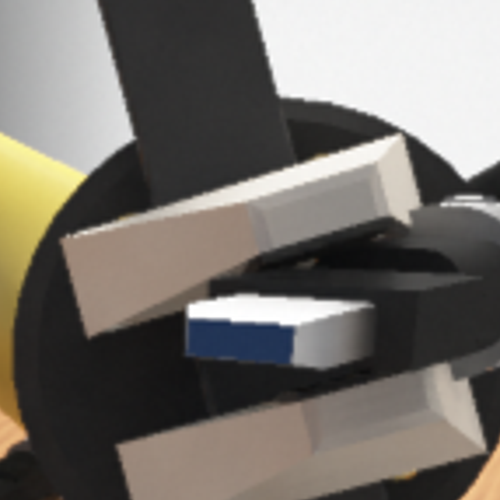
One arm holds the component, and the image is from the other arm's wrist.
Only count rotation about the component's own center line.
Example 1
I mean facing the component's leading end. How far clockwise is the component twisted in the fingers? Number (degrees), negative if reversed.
20.6
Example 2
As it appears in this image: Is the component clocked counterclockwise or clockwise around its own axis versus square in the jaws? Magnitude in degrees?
clockwise, 20.6 degrees
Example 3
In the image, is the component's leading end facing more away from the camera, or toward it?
toward
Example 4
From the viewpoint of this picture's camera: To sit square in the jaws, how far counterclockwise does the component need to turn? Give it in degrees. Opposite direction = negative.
20.6
